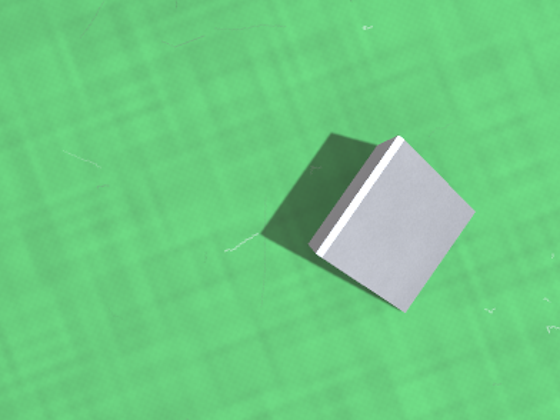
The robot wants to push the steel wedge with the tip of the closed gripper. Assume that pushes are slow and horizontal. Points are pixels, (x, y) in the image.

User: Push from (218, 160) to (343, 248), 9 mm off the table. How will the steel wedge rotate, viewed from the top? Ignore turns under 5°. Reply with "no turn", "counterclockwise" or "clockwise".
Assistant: counterclockwise
